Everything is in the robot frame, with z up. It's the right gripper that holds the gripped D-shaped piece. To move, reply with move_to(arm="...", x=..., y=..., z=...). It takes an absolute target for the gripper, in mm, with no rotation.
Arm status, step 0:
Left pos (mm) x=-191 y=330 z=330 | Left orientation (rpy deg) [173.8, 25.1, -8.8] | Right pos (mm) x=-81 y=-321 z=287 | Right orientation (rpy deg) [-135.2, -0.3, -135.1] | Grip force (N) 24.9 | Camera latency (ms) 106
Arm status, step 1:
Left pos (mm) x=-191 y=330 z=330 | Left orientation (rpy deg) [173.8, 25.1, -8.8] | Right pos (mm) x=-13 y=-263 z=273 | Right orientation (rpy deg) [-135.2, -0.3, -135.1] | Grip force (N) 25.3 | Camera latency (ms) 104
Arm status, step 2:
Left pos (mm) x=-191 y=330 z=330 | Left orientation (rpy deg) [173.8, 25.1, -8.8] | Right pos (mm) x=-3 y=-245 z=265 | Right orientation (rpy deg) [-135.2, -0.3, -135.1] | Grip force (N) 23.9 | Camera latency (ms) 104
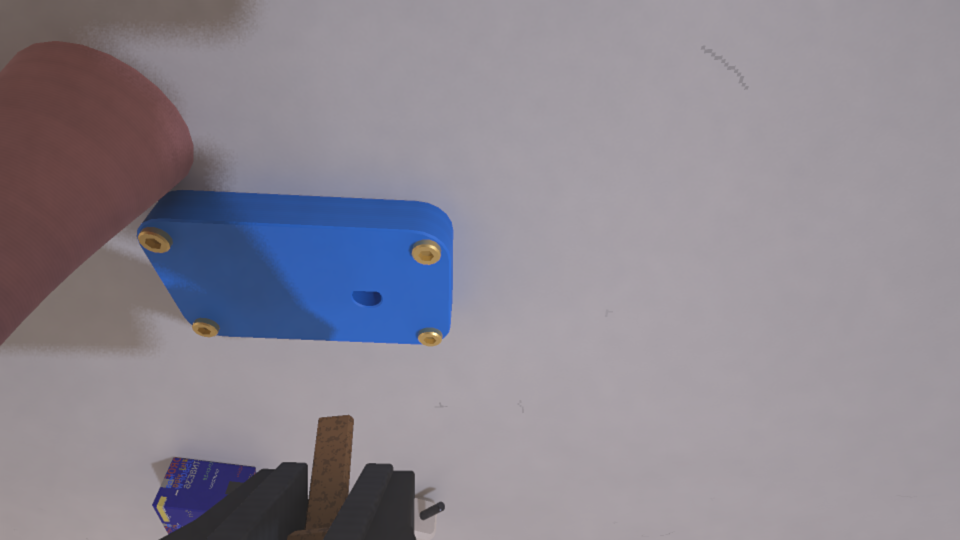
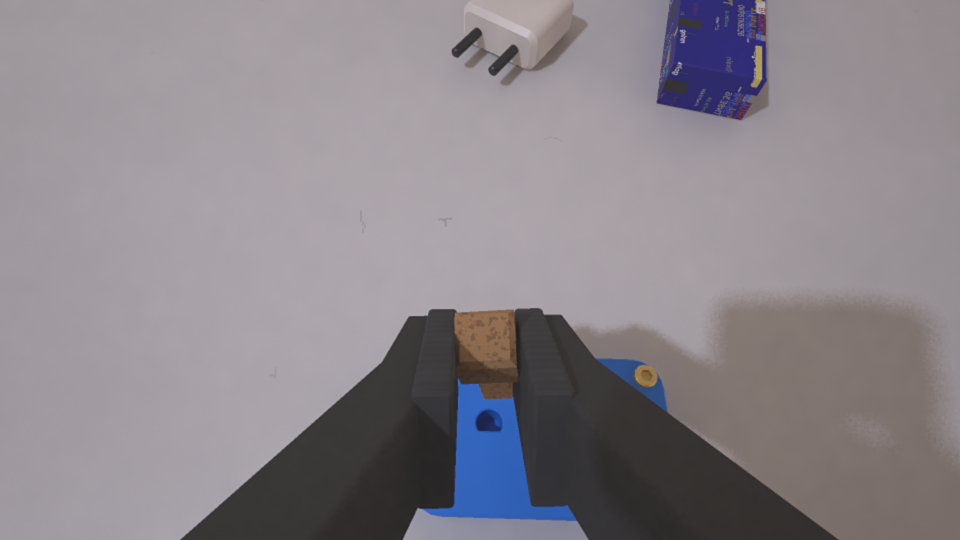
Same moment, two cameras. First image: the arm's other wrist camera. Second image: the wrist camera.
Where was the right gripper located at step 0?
x=-81 y=-321 z=287
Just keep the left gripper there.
move_to(arm="left", x=-191, y=330, z=330)
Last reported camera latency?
104 ms
